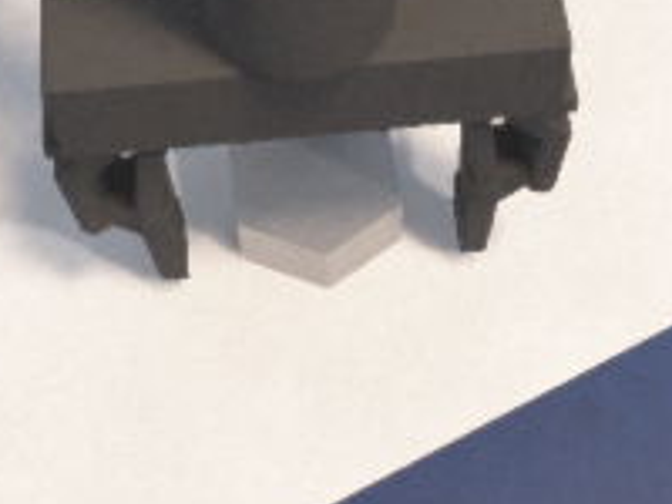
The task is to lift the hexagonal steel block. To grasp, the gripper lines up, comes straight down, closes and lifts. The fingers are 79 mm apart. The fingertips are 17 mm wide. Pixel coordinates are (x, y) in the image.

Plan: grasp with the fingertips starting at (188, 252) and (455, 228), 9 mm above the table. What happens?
It's held firmly, and lifts cleanly.
